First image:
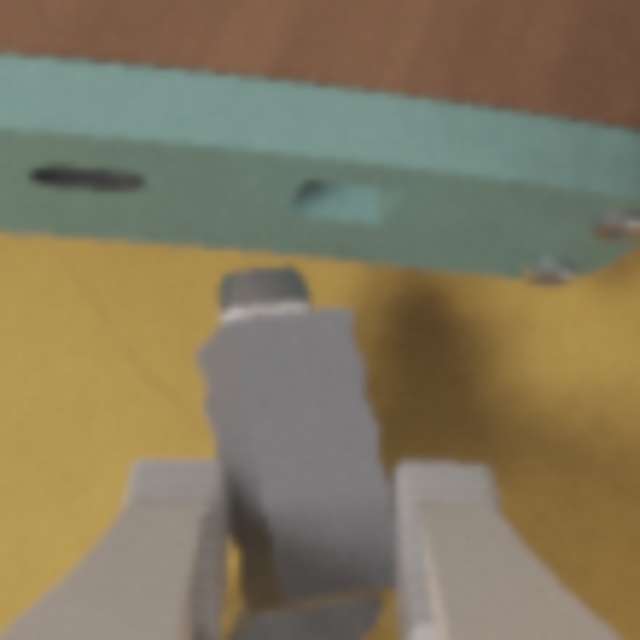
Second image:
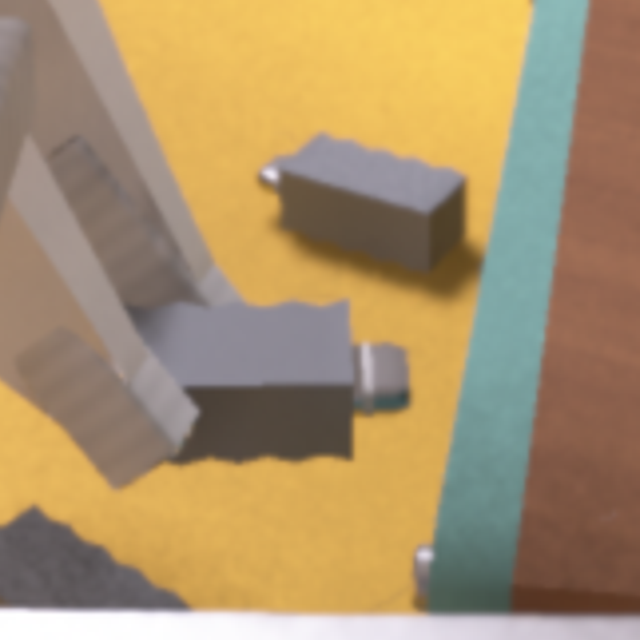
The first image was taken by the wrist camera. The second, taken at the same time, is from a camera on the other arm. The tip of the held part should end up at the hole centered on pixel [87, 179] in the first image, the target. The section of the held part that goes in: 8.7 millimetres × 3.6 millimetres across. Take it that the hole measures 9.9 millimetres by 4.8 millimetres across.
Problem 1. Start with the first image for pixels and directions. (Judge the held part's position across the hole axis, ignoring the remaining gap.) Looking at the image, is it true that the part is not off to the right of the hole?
No
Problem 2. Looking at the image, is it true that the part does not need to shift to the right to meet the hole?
Yes
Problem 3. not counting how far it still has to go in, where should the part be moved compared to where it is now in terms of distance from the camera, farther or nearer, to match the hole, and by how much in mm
nearer, 3.6 mm
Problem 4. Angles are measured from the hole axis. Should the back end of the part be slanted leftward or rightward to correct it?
It should be slanted leftward.
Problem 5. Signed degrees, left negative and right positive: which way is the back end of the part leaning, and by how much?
+12°
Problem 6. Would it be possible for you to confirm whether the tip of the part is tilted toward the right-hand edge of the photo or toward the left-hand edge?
It is tilted toward the left-hand edge.
